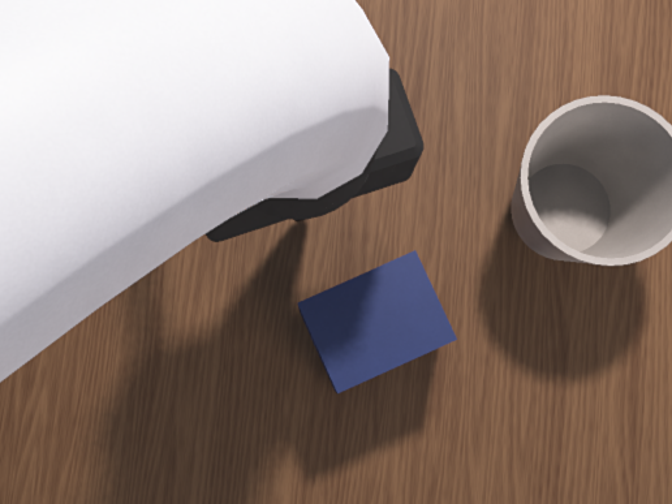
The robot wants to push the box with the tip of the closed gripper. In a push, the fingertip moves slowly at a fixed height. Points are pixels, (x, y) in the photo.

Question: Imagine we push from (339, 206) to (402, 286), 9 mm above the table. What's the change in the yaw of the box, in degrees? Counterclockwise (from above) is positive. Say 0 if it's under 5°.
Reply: -25
